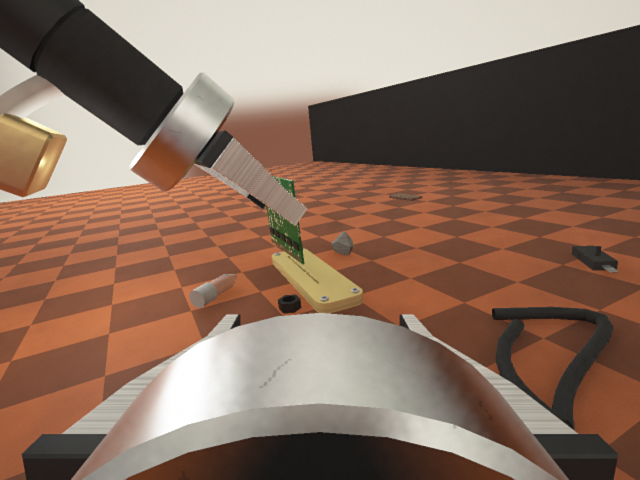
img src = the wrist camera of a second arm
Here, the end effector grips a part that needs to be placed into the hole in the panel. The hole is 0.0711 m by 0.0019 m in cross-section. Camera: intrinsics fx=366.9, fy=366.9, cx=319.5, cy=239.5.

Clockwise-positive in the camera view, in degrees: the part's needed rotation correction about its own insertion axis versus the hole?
3°
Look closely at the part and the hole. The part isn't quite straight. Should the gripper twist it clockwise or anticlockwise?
clockwise
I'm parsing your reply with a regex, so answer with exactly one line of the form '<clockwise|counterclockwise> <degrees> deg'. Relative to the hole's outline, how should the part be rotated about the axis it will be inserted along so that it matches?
clockwise 3 deg
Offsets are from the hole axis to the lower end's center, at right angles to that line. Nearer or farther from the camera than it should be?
farther
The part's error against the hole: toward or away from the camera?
Away
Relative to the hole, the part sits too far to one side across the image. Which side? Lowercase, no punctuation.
left
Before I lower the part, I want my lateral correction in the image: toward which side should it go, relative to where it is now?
The right.
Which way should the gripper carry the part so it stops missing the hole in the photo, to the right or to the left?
It should carry it to the right.
